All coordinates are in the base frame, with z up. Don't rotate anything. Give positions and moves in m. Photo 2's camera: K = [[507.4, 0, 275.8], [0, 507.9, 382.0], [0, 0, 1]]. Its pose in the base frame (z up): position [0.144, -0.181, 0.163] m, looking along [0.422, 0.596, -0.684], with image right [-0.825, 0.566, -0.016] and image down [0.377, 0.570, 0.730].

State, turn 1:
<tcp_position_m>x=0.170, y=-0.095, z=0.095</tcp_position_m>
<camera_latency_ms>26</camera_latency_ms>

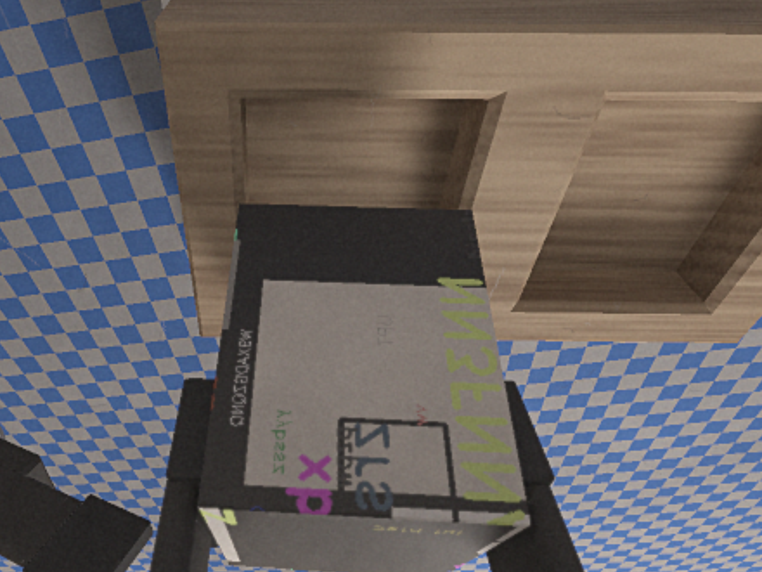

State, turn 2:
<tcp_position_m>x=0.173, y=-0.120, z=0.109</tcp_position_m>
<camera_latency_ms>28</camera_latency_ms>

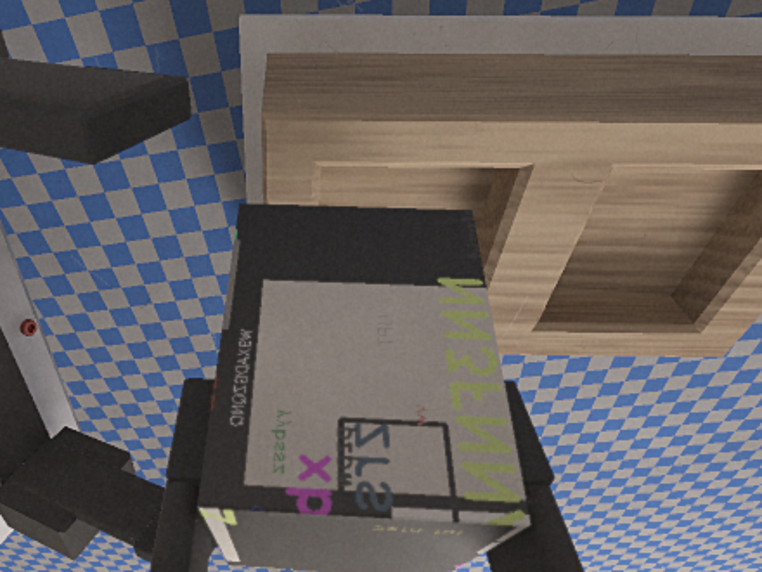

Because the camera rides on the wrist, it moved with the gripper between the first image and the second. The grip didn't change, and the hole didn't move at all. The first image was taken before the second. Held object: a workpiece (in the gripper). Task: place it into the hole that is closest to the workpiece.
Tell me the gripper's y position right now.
-0.120

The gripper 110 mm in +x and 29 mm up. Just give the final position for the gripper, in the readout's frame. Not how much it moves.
x=0.283, y=-0.120, z=0.138

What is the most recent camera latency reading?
28 ms
